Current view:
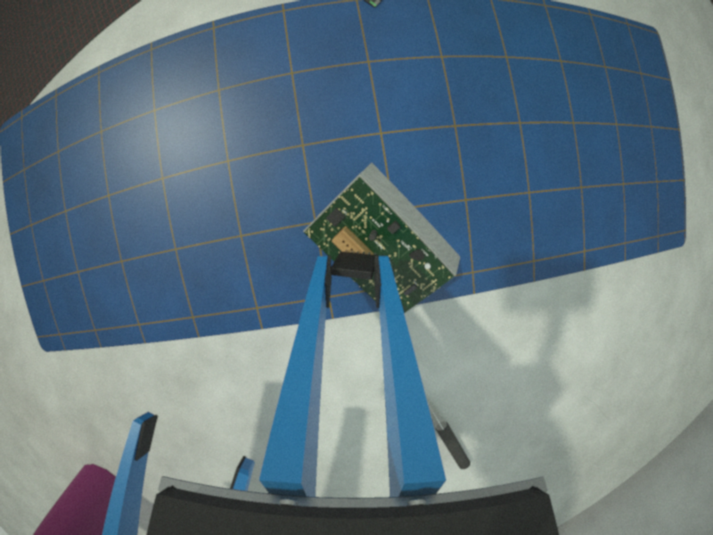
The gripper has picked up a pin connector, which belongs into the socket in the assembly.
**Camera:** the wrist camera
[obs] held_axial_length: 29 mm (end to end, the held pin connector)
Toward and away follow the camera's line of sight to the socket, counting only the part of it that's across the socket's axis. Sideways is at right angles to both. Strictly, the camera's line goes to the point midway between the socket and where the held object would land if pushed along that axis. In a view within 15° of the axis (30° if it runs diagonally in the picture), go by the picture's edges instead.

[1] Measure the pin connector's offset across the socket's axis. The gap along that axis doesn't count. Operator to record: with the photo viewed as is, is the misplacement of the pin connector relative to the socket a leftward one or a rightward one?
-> Rightward

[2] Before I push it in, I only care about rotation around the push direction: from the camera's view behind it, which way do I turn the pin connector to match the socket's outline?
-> Clockwise

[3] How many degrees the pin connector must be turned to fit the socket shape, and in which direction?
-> 42.6° clockwise

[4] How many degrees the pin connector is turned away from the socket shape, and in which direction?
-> 42.6° counterclockwise

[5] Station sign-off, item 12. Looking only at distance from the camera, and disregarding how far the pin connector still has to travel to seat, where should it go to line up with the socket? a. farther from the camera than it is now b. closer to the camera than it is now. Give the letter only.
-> a

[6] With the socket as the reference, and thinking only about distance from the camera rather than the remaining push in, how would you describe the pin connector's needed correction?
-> Further from the camera

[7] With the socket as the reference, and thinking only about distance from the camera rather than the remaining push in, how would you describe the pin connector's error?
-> Closer to the camera than the target
